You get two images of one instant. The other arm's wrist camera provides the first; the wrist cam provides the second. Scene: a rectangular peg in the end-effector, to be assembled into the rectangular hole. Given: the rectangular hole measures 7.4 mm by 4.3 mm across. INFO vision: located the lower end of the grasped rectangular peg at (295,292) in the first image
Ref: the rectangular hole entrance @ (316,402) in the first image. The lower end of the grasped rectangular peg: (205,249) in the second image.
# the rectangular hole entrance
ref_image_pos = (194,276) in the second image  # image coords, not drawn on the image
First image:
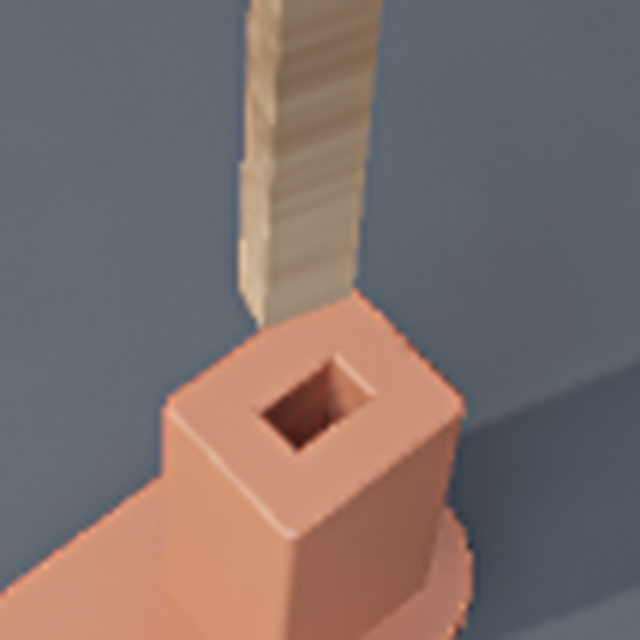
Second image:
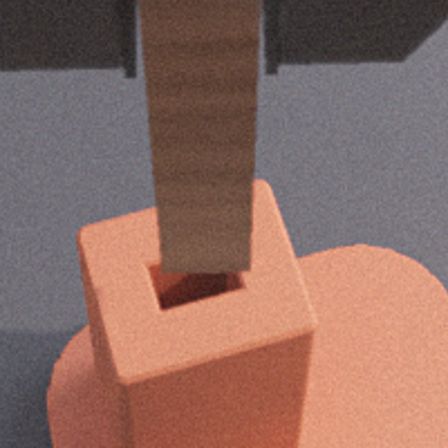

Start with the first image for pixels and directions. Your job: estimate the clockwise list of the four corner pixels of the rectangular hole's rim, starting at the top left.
(260,410), (334,355), (371,394), (297,450)
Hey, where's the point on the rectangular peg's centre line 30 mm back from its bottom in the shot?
(313,37)
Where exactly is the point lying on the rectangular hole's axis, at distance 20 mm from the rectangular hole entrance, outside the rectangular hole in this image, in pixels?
(331,267)
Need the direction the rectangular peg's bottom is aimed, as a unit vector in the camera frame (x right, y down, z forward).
[-0.04, 0.55, 0.84]
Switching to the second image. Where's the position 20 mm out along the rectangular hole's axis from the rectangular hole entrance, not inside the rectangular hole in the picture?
(192,172)
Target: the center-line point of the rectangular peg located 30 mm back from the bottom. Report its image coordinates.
(201,75)
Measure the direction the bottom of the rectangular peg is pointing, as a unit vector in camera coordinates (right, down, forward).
[0.03, 0.55, 0.84]
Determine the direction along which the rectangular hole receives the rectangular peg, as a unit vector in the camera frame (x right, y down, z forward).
[0.02, 0.58, 0.81]
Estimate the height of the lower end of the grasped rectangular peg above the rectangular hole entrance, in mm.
12.5 mm
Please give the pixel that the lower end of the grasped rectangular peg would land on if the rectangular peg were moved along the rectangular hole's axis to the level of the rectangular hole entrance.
(205,309)
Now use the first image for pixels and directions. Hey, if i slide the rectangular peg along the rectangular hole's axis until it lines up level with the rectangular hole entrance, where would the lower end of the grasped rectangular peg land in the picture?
(287,374)
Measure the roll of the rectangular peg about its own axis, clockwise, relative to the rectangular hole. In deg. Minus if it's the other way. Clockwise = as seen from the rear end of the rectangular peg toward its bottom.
+15
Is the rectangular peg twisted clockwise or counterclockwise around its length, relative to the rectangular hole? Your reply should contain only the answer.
Clockwise
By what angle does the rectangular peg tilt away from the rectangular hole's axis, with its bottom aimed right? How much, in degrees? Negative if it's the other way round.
+1
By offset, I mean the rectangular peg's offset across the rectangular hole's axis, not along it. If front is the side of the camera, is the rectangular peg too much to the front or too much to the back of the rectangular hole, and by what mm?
Too much to the back, 2.2 mm.
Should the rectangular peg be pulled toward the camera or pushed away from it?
pulled
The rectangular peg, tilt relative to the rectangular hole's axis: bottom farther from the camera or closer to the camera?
Closer
